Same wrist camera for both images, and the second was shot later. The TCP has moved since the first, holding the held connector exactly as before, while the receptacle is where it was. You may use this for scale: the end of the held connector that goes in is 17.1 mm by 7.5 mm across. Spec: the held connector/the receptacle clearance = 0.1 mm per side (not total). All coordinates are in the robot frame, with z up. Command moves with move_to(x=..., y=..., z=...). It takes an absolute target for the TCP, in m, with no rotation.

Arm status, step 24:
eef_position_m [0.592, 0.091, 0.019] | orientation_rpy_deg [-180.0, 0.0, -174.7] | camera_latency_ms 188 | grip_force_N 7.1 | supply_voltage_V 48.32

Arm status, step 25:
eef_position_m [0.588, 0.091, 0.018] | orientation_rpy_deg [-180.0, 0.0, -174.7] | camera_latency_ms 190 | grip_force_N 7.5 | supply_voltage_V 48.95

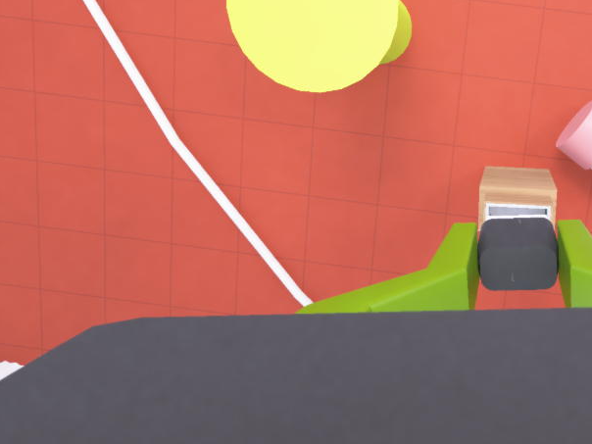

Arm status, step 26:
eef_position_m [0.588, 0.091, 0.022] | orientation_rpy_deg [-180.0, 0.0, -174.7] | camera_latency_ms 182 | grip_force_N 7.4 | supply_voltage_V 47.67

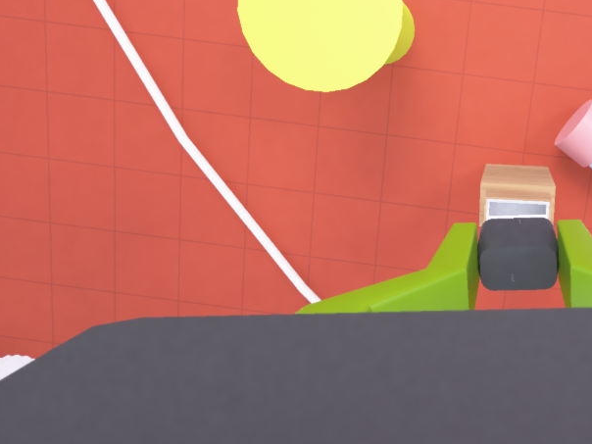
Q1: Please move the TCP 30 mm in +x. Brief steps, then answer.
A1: Now at [0.588, 0.091, 0.022]
Move by [0.030, 0.000, 0.000]
x: 0.588 + 0.030 = 0.618
y: 0.091 + 0.000 = 0.091
z: 0.022 + 0.000 = 0.022
Final answer: move_to(x=0.618, y=0.091, z=0.022)
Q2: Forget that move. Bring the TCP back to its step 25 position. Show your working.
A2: Now at [0.588, 0.091, 0.022]
Move by [0.000, 0.000, -0.004]
x: 0.588 + 0.000 = 0.588
y: 0.091 + 0.000 = 0.091
z: 0.022 - 0.004 = 0.018
Final answer: move_to(x=0.588, y=0.091, z=0.018)
